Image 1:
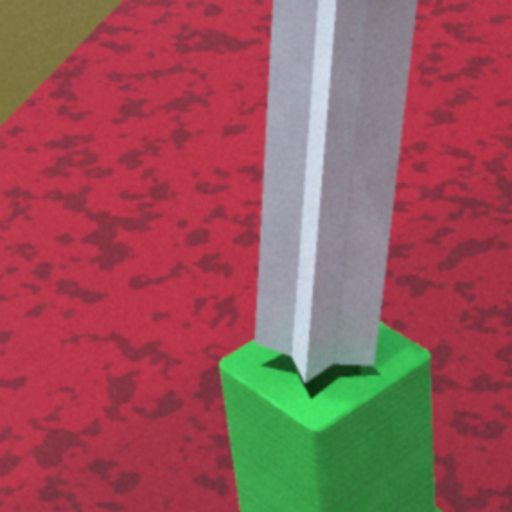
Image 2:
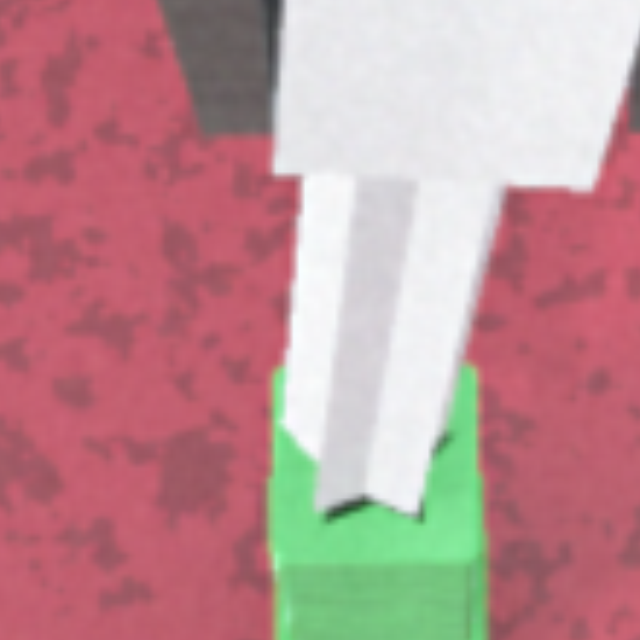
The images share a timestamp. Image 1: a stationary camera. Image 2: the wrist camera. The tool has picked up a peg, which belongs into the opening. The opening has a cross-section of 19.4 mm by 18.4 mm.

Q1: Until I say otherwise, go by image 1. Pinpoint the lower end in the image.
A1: x=318, y=342
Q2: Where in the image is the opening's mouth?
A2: x=324, y=357
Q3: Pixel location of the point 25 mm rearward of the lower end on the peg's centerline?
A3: x=329, y=211
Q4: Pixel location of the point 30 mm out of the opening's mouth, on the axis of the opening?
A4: x=309, y=198
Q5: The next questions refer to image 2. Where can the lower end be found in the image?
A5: x=364, y=451
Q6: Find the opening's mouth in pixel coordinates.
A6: x=374, y=459
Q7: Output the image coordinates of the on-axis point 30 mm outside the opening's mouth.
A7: x=367, y=350
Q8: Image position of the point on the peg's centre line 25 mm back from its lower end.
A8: x=383, y=342
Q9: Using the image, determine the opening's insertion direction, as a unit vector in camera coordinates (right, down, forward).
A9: [0.02, 0.39, 0.92]
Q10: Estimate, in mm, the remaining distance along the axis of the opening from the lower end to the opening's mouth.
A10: 2.4 mm
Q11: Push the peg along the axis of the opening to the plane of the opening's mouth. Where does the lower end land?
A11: x=365, y=459
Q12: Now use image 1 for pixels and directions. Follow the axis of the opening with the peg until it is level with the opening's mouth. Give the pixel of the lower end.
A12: x=319, y=354
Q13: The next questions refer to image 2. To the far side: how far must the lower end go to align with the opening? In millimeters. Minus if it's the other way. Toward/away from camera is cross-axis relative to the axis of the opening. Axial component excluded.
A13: -0.1
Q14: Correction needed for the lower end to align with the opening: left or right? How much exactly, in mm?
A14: Right, 1.1 mm
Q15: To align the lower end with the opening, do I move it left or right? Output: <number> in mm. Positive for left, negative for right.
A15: -1.1
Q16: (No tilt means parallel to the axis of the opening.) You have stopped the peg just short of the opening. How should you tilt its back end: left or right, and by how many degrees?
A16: Left, 6°
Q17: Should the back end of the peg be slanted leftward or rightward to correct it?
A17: It should be slanted leftward.
